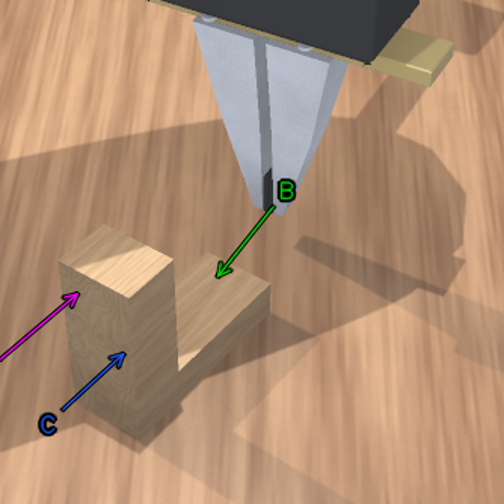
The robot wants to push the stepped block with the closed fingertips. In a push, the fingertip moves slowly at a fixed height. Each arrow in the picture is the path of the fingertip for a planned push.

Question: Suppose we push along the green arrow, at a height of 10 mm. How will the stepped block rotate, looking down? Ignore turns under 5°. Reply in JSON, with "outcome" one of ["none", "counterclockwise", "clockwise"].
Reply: {"outcome": "none"}
